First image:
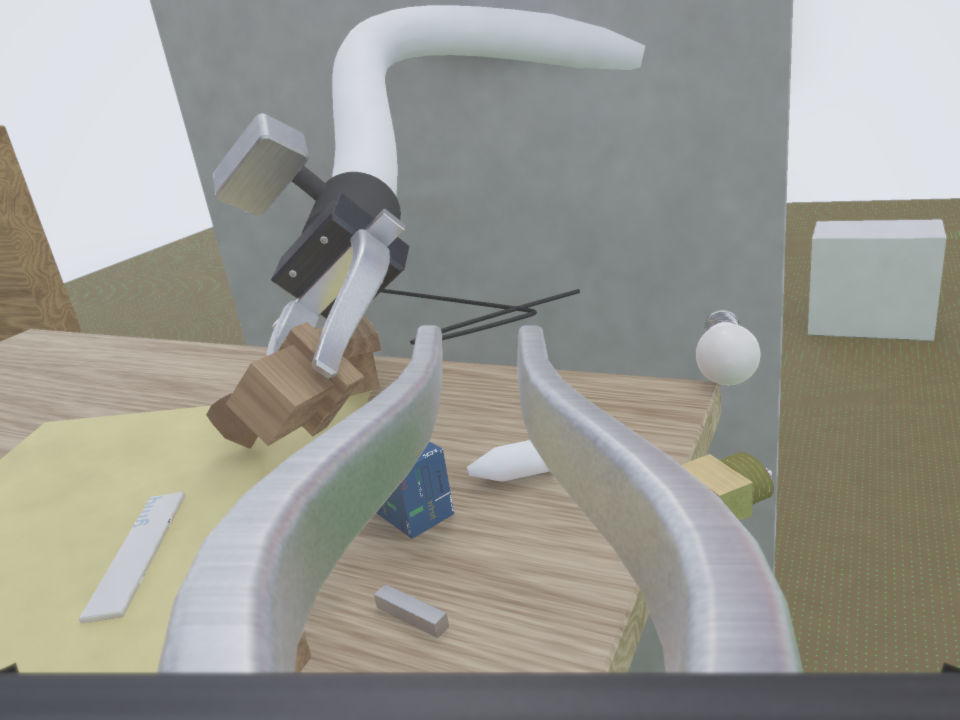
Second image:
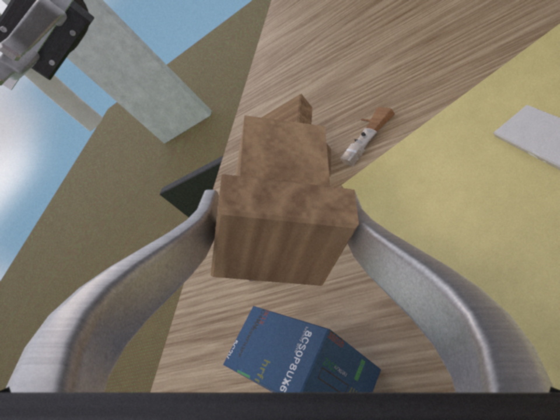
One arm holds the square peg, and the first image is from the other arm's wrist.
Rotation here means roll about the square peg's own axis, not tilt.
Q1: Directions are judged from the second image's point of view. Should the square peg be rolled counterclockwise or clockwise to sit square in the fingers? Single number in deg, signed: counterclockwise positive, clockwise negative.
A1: 10.3
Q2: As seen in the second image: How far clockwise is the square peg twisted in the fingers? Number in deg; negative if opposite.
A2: 10.3
